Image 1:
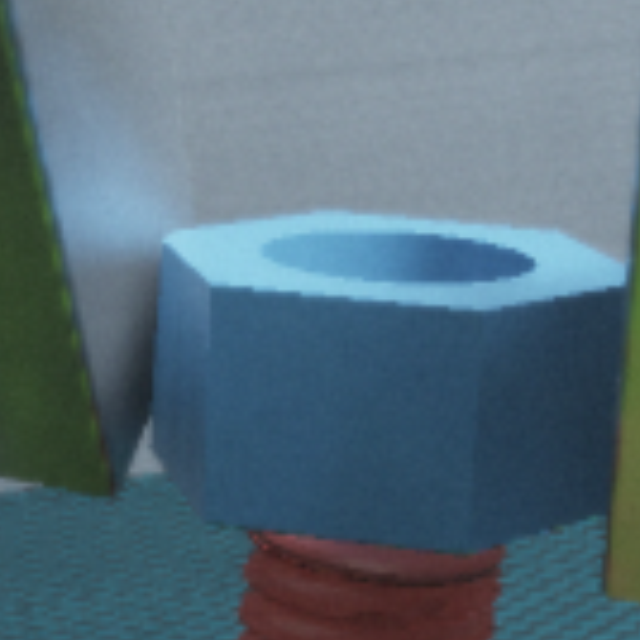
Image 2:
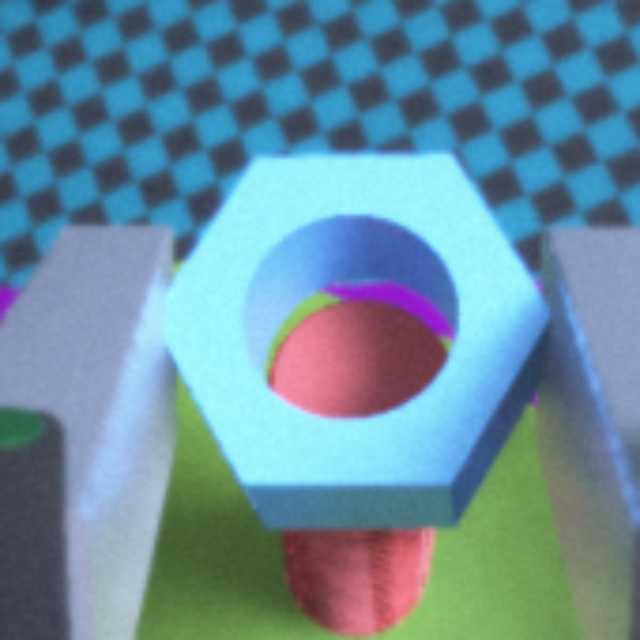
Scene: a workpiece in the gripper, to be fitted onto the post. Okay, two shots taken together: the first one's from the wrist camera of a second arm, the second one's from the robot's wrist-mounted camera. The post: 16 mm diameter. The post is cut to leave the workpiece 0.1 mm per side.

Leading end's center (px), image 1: [386, 480]
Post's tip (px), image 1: [379, 525]
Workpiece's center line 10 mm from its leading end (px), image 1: [394, 316]
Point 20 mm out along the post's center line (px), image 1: [426, 196]
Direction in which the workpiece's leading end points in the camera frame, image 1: [-0.05, 0.97, 0.22]
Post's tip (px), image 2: [362, 384]
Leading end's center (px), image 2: [363, 372]
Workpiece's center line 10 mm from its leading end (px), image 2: [353, 331]
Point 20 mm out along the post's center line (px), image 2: [365, 292]
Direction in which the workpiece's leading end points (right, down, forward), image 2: [0.09, 0.35, 0.93]
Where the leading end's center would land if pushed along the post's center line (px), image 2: [362, 384]
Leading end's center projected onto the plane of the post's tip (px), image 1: [379, 525]
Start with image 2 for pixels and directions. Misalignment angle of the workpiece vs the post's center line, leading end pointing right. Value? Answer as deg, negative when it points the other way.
5
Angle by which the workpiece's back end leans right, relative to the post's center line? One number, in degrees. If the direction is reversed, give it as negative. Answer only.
-5
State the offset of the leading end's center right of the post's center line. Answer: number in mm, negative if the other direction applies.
0.0
